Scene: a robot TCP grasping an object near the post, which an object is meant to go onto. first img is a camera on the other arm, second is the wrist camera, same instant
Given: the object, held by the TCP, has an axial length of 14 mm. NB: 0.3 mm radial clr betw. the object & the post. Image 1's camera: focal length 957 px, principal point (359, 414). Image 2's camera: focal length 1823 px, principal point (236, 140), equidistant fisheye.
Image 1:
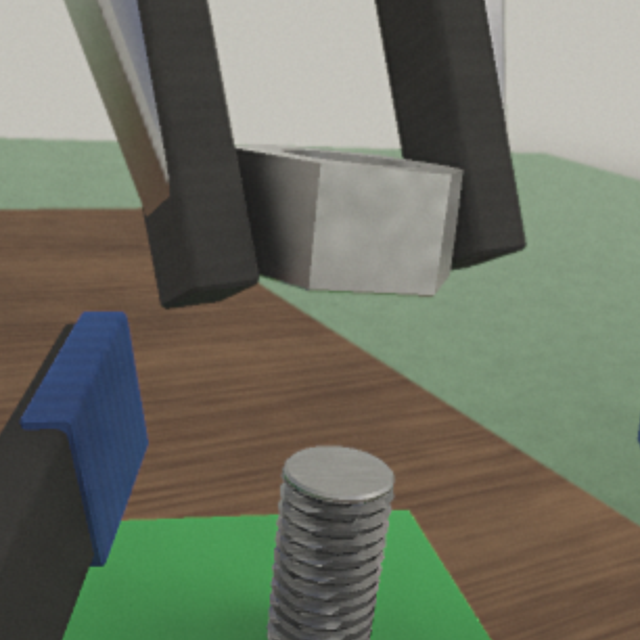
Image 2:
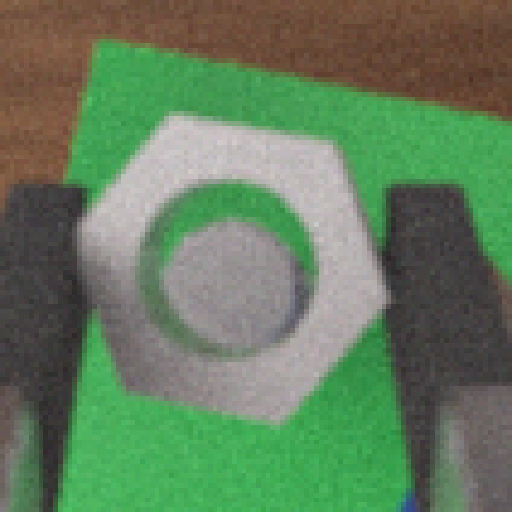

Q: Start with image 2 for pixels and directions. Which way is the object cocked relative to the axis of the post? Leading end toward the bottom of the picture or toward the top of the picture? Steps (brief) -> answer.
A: Leading end at (245, 264)
10 mm back along its center line: (231, 268)
If it were straight, that would be at (235, 258)
The difference has a component of 9.7 px toward the bottom of the picture
At about 10.87 px/mm, that's 9.7 / 10.87 = 0.9 mm
Its tail end leans asin(0.9 / 10) = 5° that way, so its leading end points toward the top of the picture
Answer: Up
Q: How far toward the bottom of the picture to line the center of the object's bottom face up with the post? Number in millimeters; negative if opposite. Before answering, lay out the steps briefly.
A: Leading end at (245, 264), post at (229, 288)
Gap along the axis ≈ 28.6 mm
Pushed straight on, it lands at (268, 277)
Its miss has a component of 10.7 px toward the top of the picture
Scale that way ≈ 8.84 px/mm
Offset = 10.7 / 8.84 = 1.2 mm
Answer: +1.2
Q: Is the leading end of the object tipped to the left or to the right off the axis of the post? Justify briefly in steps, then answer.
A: Leading end at (245, 264)
10 mm back along its center line: (231, 268)
If it were straight, that would be at (235, 258)
The difference has a component of 3.9 px to the left
At about 10.84 px/mm, that's 3.9 / 10.84 = 0.4 mm
Its tail end leans asin(0.4 / 10) = 2° that way, so its leading end points to the right
Answer: Right
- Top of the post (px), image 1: (339, 469)
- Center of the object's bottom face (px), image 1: (339, 272)
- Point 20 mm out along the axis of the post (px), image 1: (357, 332)
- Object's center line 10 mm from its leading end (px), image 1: (347, 189)
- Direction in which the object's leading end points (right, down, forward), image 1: [-0.11, 0.94, 0.31]
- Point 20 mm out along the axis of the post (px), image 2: (210, 280)
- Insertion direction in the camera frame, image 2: [0.10, 0.12, 0.99]
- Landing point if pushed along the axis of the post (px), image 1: (315, 477)
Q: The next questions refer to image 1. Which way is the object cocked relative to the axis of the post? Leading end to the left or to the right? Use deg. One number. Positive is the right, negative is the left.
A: +1
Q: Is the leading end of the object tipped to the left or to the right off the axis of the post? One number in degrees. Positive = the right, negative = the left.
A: +1
